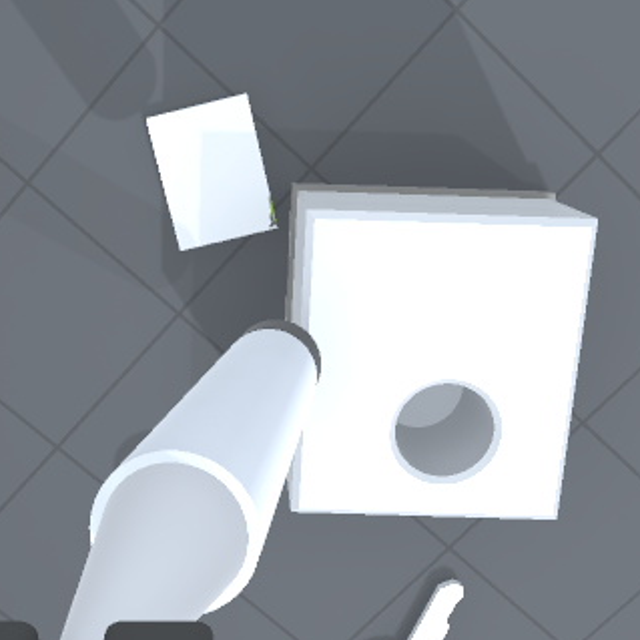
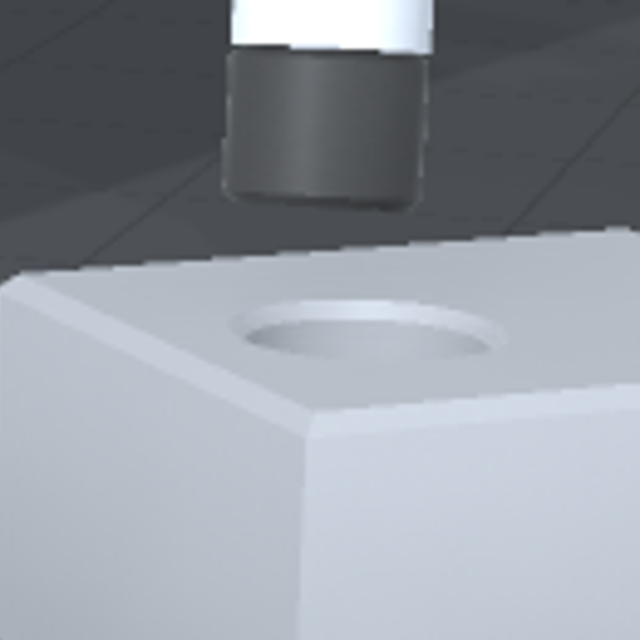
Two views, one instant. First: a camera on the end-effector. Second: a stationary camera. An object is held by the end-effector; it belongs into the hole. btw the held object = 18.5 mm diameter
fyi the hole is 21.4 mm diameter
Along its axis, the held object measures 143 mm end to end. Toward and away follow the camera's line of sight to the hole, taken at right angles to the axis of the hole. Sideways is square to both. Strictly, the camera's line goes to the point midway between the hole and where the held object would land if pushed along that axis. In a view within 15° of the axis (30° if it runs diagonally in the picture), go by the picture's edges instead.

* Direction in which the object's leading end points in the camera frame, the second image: [-0.05, 0.98, 0.20]
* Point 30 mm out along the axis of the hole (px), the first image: (478, 490)
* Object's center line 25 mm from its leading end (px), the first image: (262, 387)
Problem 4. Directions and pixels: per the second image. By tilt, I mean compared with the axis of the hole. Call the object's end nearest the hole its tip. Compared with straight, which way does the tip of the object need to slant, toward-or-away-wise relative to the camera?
Away from the camera
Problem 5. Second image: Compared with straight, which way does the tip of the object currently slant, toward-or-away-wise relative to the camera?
Toward the camera
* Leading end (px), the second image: (320, 206)
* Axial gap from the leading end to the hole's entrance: 2.8 mm
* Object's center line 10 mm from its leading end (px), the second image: (327, 96)
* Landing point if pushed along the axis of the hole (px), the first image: (276, 359)
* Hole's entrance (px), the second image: (367, 329)
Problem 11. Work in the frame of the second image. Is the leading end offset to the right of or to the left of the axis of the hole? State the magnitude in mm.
4.7 mm left
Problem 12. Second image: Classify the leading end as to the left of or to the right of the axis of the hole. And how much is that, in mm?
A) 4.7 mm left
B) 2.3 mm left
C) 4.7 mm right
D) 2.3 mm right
A
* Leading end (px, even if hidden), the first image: (277, 363)
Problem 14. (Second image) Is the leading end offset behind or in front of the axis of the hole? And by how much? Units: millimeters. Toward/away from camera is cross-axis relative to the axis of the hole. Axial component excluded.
39.7 mm behind
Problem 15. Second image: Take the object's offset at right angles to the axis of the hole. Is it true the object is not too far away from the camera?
No
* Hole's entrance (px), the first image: (445, 432)
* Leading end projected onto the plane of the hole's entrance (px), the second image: (319, 235)
